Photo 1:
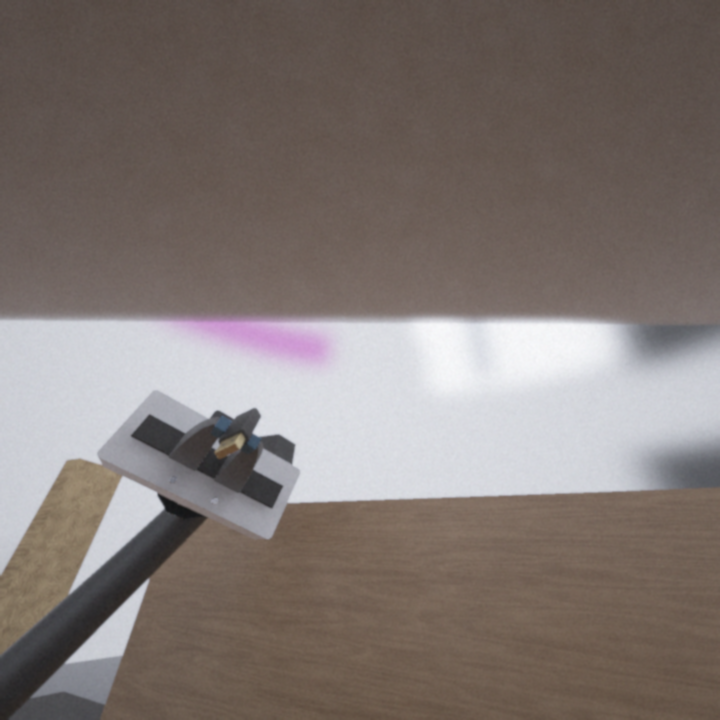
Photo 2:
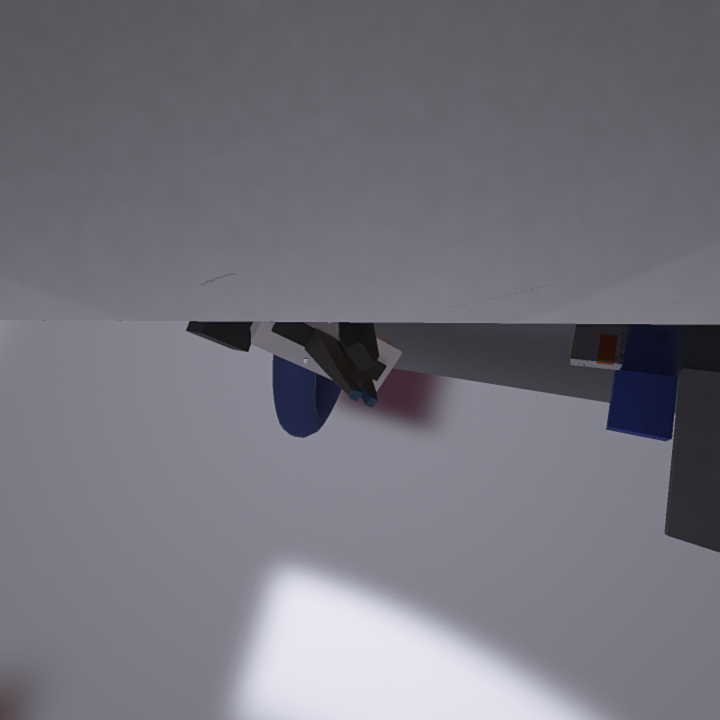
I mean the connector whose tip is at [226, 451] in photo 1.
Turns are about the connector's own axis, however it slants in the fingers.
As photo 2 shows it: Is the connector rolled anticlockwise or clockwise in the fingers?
anticlockwise
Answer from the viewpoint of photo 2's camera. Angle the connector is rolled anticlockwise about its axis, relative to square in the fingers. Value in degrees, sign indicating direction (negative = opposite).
+30
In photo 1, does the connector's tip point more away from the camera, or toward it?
toward
